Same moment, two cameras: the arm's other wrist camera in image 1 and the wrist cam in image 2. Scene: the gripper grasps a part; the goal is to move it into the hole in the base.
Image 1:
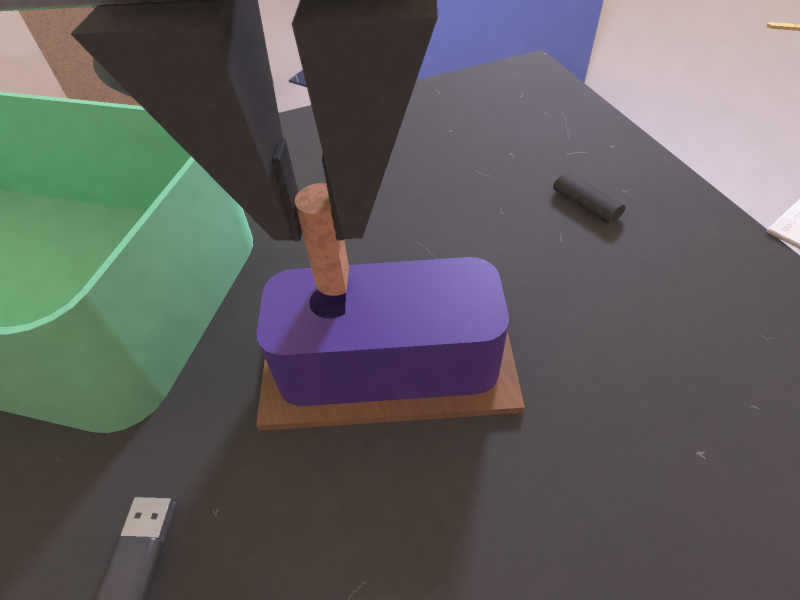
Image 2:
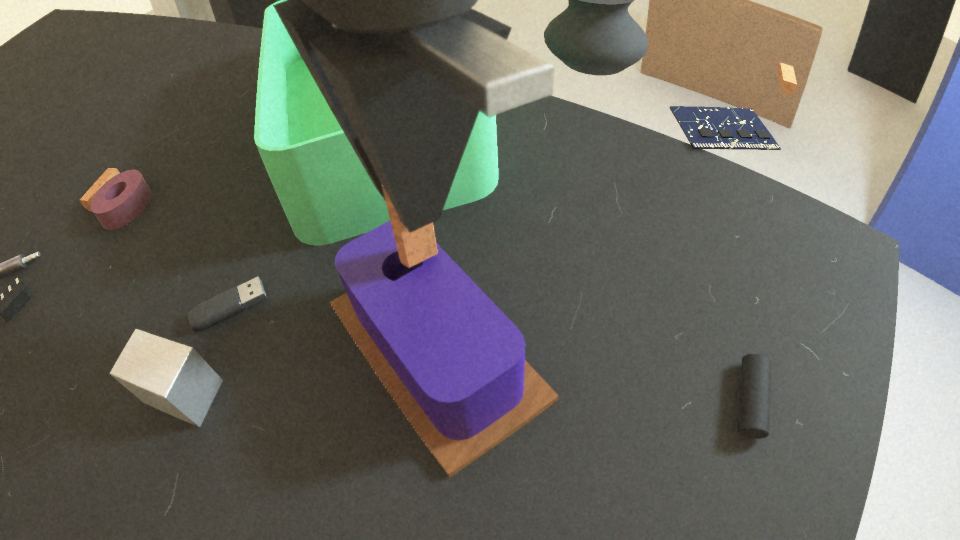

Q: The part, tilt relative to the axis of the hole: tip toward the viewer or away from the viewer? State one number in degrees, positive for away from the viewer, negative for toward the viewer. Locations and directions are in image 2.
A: -1
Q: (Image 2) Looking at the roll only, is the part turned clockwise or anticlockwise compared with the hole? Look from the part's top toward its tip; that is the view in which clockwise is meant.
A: clockwise
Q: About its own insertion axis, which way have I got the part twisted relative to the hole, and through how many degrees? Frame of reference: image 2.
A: Clockwise, through 4 degrees.
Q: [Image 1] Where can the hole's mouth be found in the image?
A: (332, 300)
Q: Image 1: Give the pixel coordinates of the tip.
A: (335, 279)
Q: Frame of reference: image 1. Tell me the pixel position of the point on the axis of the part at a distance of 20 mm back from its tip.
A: (326, 235)
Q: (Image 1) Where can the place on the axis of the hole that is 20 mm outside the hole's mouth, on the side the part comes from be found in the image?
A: (322, 258)
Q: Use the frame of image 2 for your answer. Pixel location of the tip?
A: (418, 253)
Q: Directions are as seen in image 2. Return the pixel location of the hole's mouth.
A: (402, 265)
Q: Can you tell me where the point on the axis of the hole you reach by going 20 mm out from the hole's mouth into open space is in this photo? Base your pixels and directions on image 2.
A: (391, 226)
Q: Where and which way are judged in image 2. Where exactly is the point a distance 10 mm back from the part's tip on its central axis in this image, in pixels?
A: (414, 234)
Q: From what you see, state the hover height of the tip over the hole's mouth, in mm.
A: 3
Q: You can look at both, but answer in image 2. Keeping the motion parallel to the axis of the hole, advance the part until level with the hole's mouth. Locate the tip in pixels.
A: (419, 259)
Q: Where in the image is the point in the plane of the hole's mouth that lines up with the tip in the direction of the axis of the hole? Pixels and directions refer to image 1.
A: (337, 285)
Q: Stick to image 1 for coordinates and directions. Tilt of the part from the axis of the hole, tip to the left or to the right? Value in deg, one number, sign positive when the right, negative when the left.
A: 0
